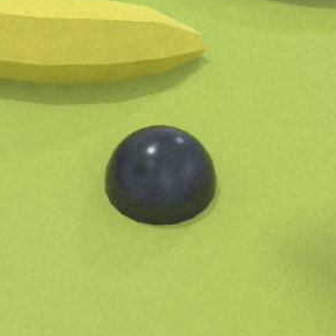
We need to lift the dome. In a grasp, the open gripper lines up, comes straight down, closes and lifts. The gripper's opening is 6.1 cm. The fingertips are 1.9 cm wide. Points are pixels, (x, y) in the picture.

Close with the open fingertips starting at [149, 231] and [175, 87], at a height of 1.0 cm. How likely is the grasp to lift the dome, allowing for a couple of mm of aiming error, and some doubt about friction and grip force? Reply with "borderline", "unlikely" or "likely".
borderline
